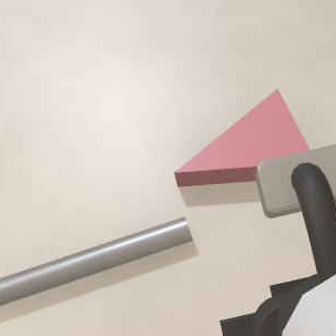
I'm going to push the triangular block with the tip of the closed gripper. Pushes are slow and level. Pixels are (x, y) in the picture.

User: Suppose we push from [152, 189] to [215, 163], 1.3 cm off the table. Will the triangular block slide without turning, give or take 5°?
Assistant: Yes.
